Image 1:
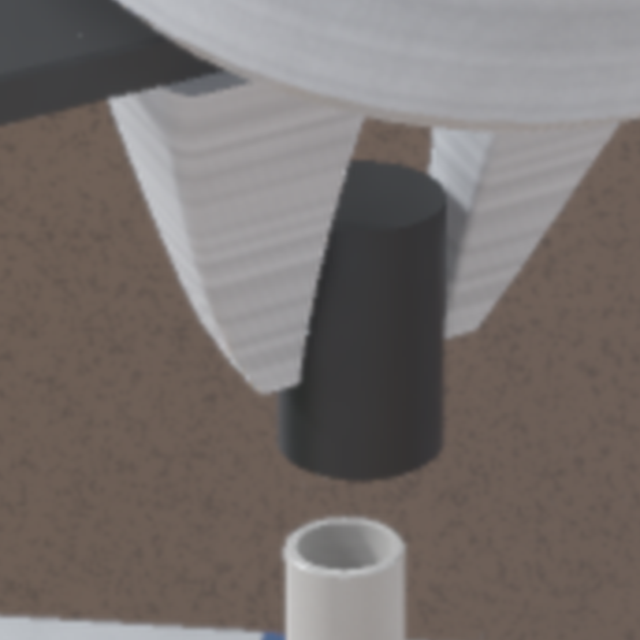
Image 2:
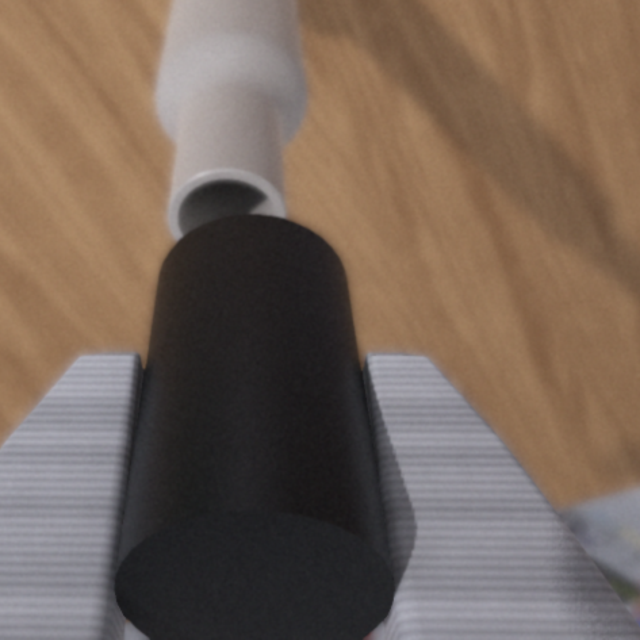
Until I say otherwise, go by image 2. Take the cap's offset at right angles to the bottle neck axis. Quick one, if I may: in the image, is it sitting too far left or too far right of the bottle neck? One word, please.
right
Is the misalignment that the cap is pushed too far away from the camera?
No
